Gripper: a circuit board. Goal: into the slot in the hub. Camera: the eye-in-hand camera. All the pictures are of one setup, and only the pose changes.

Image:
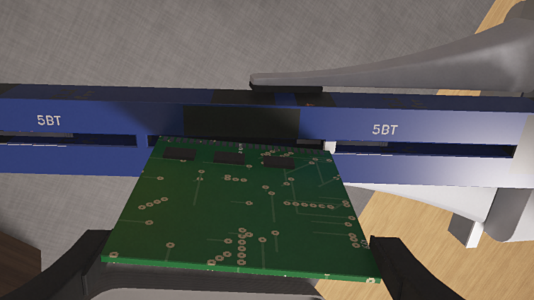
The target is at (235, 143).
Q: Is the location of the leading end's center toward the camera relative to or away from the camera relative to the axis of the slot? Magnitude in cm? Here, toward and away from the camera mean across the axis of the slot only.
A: 0.0 cm
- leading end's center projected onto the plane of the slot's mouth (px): (245, 144)
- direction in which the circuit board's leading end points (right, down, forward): [0.01, -0.45, 0.89]

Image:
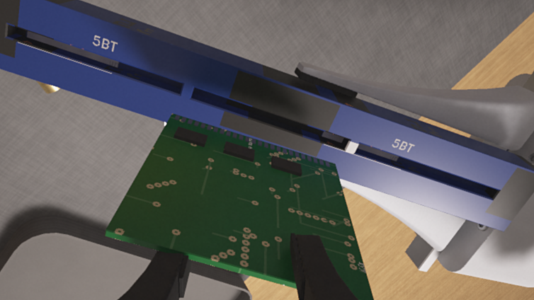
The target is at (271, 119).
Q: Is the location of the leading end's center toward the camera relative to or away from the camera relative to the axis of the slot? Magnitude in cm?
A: 0.2 cm away
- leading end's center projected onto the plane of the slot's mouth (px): (254, 126)
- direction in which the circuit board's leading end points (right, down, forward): [0.06, -0.48, 0.87]

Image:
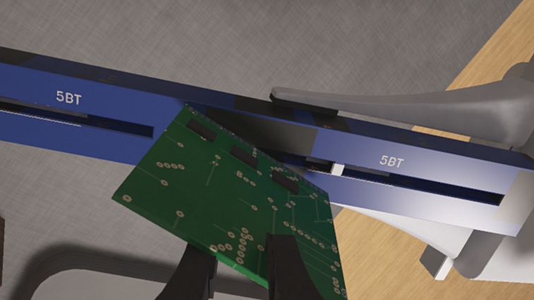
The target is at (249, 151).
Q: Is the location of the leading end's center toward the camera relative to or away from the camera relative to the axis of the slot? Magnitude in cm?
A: 0.1 cm toward
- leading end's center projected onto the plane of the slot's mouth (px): (257, 148)
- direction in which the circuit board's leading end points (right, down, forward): [0.10, -0.41, 0.90]

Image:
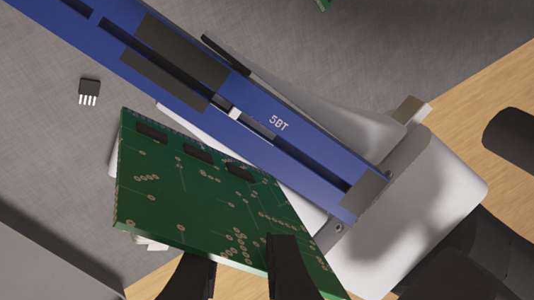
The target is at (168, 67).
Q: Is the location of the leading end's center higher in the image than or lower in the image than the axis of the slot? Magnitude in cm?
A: 2.0 cm lower
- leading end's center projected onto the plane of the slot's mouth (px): (205, 120)
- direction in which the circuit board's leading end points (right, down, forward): [-0.23, -0.45, 0.86]

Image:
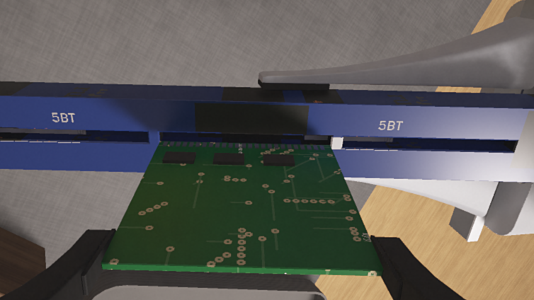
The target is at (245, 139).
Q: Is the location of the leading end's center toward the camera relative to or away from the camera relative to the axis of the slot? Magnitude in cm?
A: 0.0 cm
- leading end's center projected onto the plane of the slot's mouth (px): (245, 139)
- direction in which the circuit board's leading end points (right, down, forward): [0.01, -0.45, 0.89]

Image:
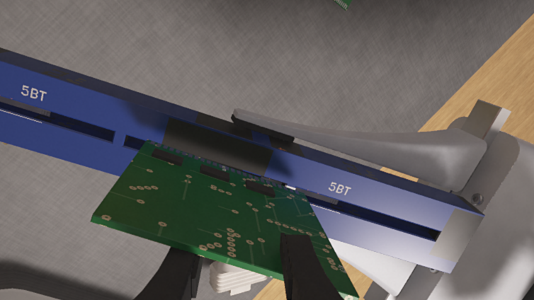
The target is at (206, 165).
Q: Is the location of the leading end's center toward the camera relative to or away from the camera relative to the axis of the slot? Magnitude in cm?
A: 0.2 cm toward
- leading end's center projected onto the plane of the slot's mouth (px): (227, 163)
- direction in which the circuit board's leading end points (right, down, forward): [-0.05, -0.30, 0.95]

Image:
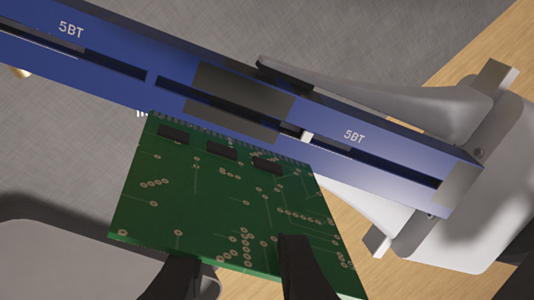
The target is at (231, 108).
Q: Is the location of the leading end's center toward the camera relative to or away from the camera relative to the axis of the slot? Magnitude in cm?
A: 0.3 cm away
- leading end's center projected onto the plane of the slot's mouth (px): (233, 115)
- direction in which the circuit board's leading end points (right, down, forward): [-0.07, -0.49, 0.87]

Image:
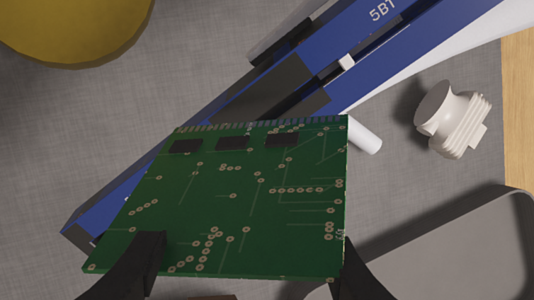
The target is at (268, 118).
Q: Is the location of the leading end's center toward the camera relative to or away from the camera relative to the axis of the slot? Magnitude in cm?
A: 0.3 cm toward
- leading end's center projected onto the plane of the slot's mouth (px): (258, 110)
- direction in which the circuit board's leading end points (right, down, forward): [0.21, -0.58, 0.78]
